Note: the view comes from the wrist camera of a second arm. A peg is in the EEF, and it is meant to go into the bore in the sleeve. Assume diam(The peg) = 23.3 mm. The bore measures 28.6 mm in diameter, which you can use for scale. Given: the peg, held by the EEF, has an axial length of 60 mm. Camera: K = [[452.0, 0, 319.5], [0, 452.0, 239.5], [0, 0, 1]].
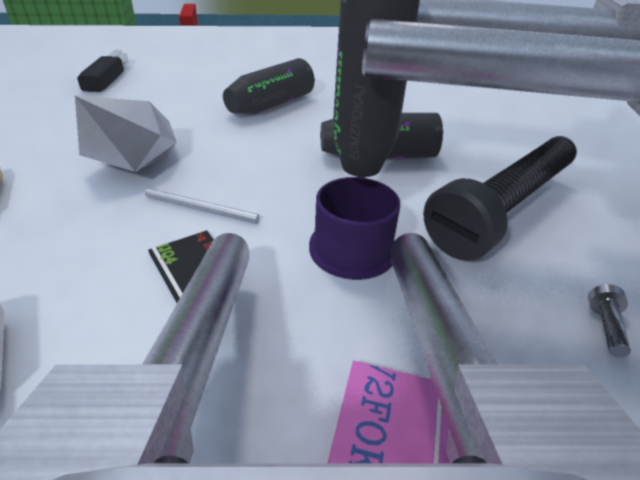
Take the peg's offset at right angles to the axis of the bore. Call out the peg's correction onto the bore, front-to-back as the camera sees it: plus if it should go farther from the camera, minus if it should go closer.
-9.5 mm
